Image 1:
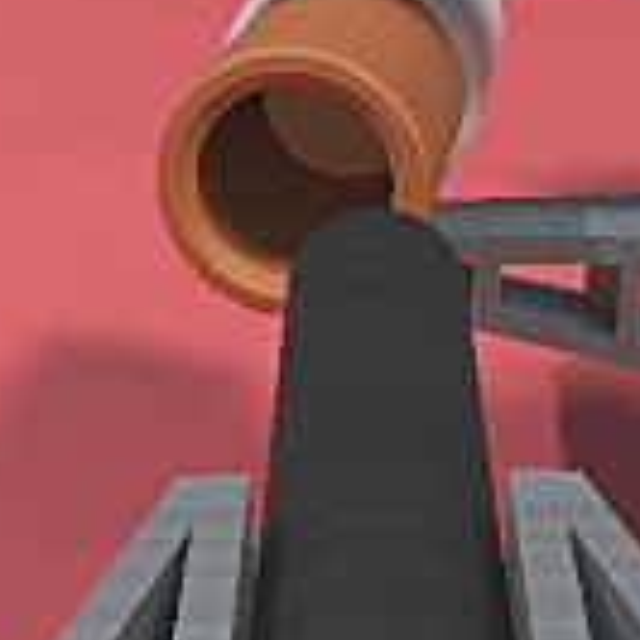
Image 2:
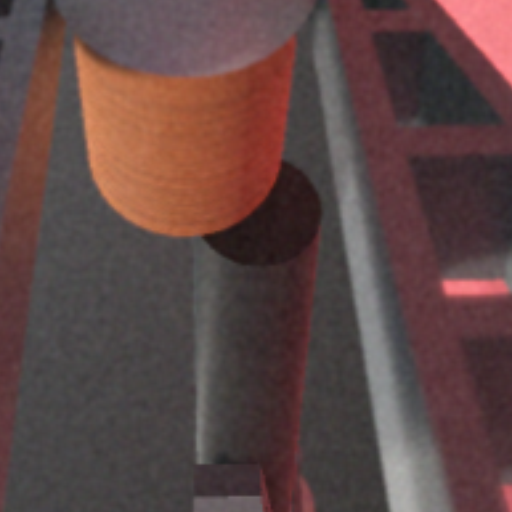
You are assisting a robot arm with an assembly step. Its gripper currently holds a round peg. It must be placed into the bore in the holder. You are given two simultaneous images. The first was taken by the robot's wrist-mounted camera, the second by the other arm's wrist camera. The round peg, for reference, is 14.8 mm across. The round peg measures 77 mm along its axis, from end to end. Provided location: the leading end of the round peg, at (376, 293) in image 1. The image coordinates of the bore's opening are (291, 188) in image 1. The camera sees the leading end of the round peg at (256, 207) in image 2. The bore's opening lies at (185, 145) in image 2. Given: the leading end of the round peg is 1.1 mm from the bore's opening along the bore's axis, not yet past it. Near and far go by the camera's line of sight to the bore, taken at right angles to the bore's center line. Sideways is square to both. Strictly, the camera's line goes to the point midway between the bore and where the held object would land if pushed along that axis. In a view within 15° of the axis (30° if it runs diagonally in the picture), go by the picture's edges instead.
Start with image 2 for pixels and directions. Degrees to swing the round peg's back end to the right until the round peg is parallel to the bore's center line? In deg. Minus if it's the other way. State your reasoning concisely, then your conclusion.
Tip at (256, 207)
50 mm back along its center line: (247, 416)
If it were straight, that would be at (240, 368)
The difference has a component of 8.5 px to the right
At about 6.9 px/mm, that's 8.5 / 6.9 = 1.2 mm
Its back end leans asin(1.2 / 50) = 1° that way, so its tip points to the left
Answer: -1

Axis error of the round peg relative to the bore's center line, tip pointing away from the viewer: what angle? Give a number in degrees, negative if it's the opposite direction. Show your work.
Tip at (256, 207)
50 mm back along its center line: (247, 416)
If it were straight, that would be at (240, 368)
The difference has a component of 48.2 px toward the viewer
At about 7.34 px/mm, that's 48.2 / 7.34 = 6.6 mm
Its back end leans asin(6.6 / 50) = 8° that way, so its tip points away from the viewer
Answer: 8

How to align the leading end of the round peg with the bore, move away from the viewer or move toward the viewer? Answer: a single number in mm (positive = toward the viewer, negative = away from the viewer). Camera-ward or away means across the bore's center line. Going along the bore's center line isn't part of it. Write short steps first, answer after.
Image 2: tip at (256, 207), bore at (185, 145)
Image 1: tip at (376, 293), bore at (291, 188)
Let g be the gap along the axis, d the offset away from image 2's camera, and s the offset to the right in image 2
s ≈ 8.6 mm
In image 2 it looks 6.8 mm out along the axis: 0.5 g - 0.86 d + 0.06 s = 6.8
In image 1 it looks 3.8 mm out along the axis: 0.33 g + 0.51 d + 0.79 s = 3.8
Solving: g = 1.2 mm, d = -6.6 mm
Answer: -6.6

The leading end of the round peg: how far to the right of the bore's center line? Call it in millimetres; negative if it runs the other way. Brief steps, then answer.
Tip at (256, 207), bore at (185, 145)
Gap along the axis ≈ 1.1 mm
Pushed straight in, it lands at (257, 202)
Its miss has a component of 74.9 px to the right
Scale that way ≈ 8.66 px/mm
Offset = 74.9 / 8.66 = 8.6 mm
Answer: 8.6
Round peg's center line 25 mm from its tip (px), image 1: (378, 422)
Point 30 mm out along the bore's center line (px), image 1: (215, 318)
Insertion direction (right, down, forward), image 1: [0.10, -0.40, 0.91]
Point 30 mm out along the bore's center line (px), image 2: (185, 257)
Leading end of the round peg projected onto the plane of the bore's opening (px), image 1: (378, 289)
